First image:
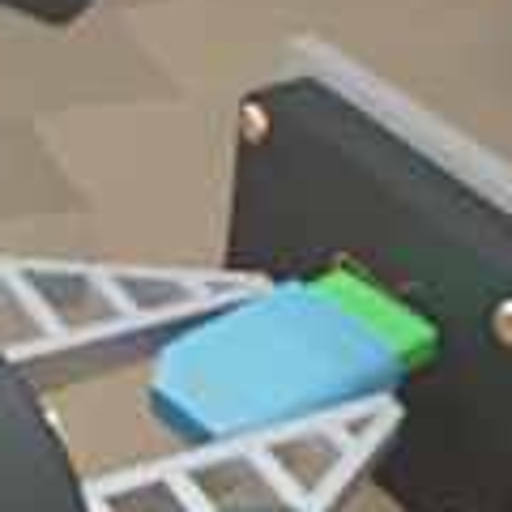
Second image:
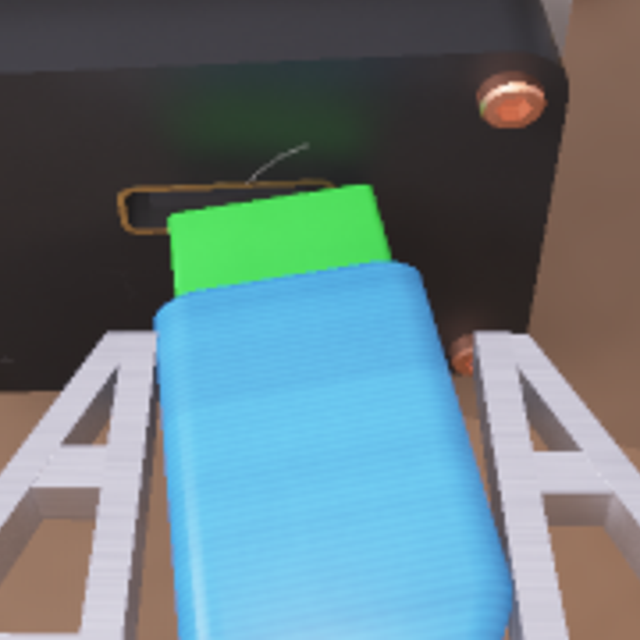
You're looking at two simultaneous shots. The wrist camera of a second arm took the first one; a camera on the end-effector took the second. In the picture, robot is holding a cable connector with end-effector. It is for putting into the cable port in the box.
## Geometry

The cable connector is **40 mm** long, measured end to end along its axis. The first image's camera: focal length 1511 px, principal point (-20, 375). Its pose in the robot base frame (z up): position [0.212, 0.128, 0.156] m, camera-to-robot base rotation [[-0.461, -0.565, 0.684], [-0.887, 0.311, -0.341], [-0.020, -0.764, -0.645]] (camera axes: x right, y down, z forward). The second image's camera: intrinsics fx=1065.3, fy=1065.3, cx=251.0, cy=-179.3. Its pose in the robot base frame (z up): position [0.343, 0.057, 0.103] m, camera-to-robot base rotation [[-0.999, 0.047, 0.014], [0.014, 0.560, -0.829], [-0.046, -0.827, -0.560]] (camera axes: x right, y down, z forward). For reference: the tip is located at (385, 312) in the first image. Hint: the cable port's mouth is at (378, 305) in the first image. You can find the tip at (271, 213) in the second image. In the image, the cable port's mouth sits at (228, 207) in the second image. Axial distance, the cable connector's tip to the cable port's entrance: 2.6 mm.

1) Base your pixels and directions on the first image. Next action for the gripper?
Swing the cable connector's rear end 7 degrees toward the top of the picture and 4 degrees away from the viewer, pivoting on its tip. Shift the cable connector 1.4 mm toward the top of the picture and 4.7 mm away from the viewer. Then slide it straight in.
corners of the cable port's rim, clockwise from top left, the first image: (340, 255), (425, 325), (418, 356), (335, 286)
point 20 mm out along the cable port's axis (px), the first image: (271, 344)
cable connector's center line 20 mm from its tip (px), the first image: (287, 366)
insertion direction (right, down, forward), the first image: [0.89, -0.31, 0.34]
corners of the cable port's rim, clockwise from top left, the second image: (123, 192), (330, 183), (330, 221), (129, 229)
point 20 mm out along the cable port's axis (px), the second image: (227, 414)
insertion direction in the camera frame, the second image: [-0.01, -0.56, 0.83]
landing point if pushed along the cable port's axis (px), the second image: (270, 190)
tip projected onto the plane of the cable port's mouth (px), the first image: (399, 307)
